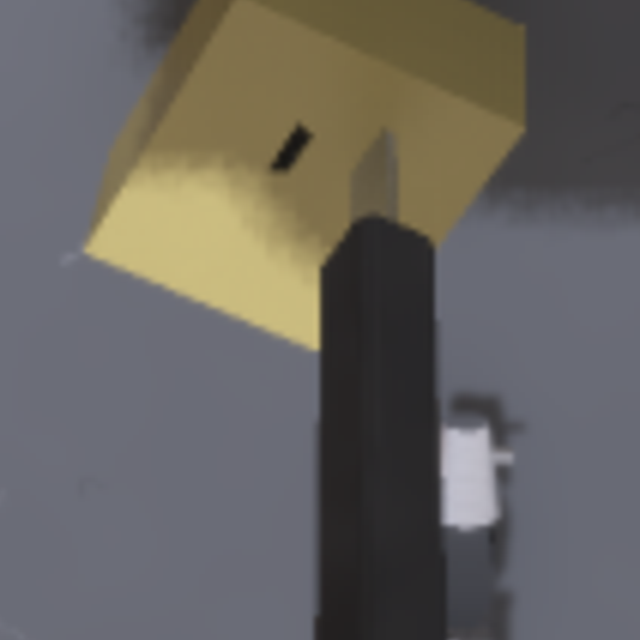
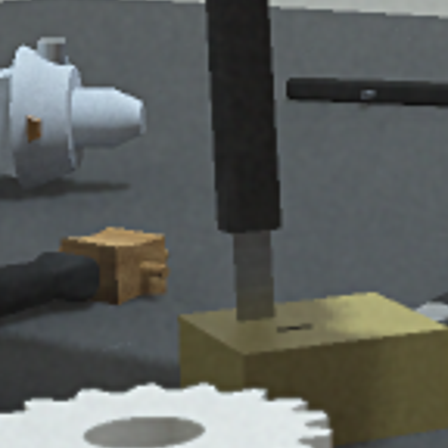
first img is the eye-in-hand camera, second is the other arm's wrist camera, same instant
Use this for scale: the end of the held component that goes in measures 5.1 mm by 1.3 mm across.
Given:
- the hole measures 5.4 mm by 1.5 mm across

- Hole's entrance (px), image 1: (291, 150)
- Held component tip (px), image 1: (375, 151)
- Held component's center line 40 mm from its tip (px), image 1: (380, 591)
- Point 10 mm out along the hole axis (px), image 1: (279, 237)
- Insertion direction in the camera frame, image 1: [0.05, -0.57, 0.82]
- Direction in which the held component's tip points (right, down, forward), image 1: [0.00, -0.59, 0.80]
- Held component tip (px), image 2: (254, 319)
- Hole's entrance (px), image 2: (295, 328)
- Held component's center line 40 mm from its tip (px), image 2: (237, 6)
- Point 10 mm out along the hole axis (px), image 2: (293, 251)
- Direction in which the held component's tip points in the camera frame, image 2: [0.02, 0.99, 0.15]
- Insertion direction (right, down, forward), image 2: [-0.01, 0.98, 0.20]
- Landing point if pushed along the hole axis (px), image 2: (254, 322)
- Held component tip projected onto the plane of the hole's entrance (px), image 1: (375, 148)
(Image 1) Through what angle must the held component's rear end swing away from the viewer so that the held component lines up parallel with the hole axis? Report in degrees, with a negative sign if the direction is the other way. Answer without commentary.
-1
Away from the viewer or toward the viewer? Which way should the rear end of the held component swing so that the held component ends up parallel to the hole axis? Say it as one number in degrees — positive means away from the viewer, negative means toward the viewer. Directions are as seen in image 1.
-1
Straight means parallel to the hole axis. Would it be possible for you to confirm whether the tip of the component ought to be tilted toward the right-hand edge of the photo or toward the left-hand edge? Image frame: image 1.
It ought to be tilted toward the right-hand edge.
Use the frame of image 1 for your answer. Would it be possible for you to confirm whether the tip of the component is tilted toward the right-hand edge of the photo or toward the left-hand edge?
It is tilted toward the left-hand edge.
